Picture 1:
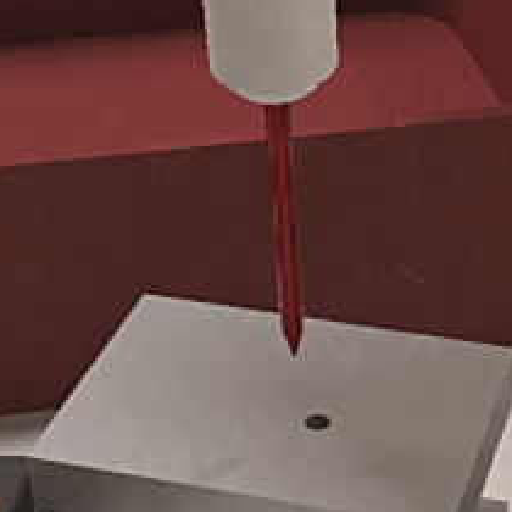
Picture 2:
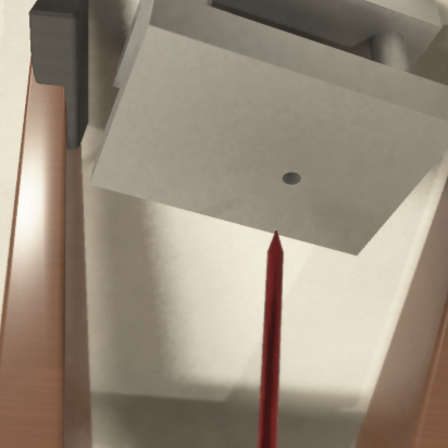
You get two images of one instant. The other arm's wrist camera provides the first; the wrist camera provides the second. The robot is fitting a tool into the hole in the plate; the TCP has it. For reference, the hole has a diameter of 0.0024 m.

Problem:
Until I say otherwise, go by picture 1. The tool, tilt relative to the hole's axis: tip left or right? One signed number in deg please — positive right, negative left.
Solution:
1

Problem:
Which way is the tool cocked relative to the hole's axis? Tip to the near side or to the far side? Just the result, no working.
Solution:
far side

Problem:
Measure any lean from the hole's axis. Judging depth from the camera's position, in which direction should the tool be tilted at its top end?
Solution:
Away from the camera's position

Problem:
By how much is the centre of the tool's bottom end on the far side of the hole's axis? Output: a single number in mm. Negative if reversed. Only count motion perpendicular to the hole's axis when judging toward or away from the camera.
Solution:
-1

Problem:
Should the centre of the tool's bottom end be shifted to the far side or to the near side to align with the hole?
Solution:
far side
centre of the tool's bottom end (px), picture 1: [294, 355]
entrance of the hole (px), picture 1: [317, 422]
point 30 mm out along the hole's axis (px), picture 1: [308, 134]
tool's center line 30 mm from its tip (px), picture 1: [274, 62]
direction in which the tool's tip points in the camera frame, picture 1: [0.03, 0.79, 0.61]
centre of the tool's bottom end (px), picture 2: [276, 231]
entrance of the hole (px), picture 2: [291, 178]
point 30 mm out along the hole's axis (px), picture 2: [294, 400]
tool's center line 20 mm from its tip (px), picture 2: [269, 391]
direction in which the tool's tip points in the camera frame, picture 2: [0.06, -0.75, 0.66]
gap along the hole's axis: 8 mm
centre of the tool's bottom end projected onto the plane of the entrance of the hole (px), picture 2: [276, 181]
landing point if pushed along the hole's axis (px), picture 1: [297, 427]

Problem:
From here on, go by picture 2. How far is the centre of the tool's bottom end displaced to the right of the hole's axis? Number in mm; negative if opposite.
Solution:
-2

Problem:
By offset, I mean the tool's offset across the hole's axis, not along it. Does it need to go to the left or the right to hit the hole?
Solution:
right
